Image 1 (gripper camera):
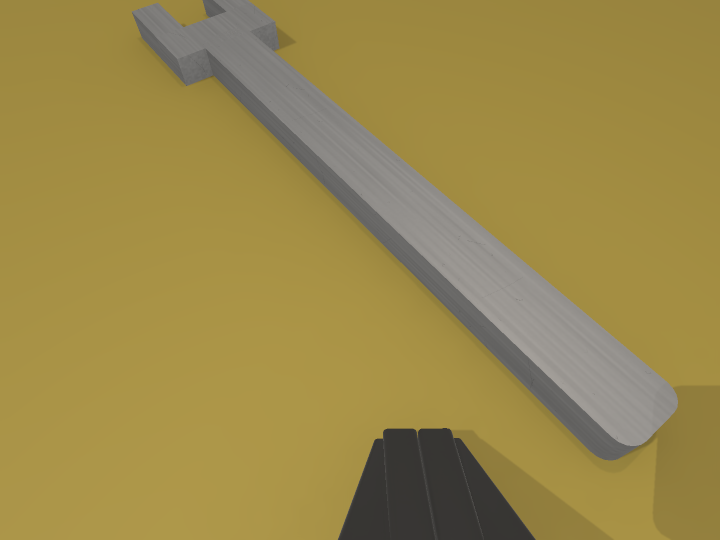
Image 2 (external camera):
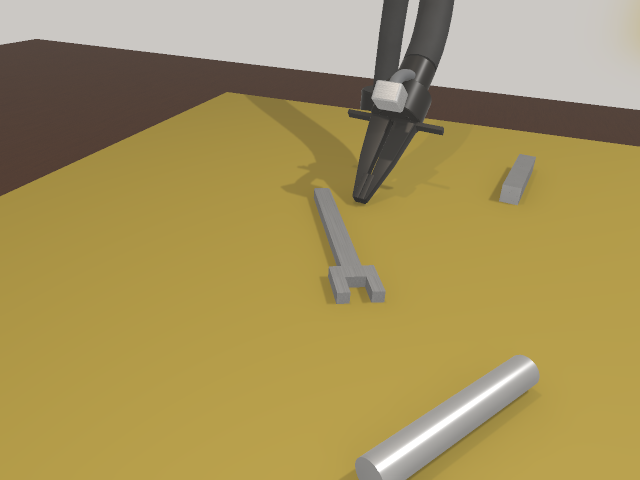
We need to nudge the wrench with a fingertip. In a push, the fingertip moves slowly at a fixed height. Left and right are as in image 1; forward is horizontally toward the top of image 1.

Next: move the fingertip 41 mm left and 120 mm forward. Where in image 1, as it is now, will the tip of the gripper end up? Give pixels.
(277, 102)

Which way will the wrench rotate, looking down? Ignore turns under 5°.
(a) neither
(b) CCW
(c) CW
a
